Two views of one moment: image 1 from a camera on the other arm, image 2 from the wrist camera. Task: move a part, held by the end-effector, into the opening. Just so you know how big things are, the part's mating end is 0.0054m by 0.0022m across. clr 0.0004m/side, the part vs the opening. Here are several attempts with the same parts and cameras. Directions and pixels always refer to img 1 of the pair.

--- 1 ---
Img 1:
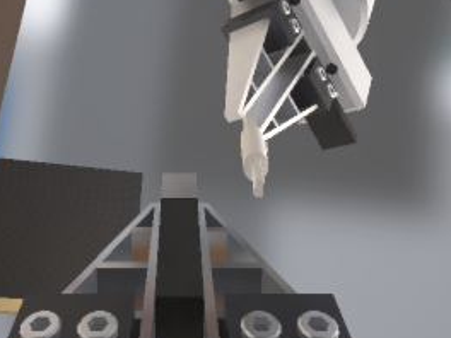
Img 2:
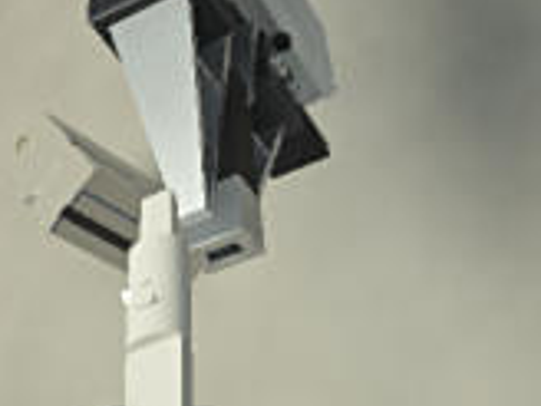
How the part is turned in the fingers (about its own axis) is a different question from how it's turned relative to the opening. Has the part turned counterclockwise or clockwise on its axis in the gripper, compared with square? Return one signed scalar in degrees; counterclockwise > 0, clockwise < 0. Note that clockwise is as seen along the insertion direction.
30.9

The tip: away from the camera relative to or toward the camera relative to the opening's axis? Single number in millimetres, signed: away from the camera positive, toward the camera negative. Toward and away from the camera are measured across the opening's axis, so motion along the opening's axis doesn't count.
4
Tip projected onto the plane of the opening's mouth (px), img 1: (260, 194)
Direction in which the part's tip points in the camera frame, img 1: [-0.07, 0.30, -0.95]

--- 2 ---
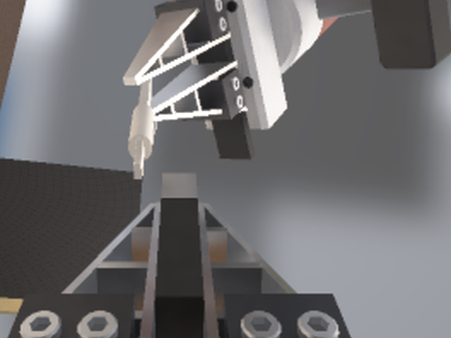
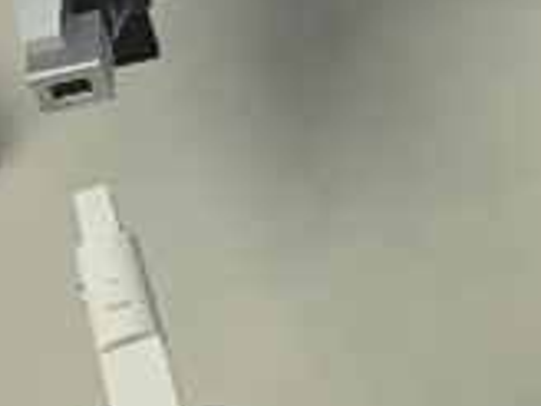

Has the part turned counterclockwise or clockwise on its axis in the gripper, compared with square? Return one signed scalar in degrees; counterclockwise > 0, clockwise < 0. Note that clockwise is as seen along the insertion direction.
13.5

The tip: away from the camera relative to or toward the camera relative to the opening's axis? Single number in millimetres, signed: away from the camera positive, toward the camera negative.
1
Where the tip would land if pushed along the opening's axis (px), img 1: (134, 193)
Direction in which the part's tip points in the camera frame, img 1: [0.01, 0.43, -0.90]
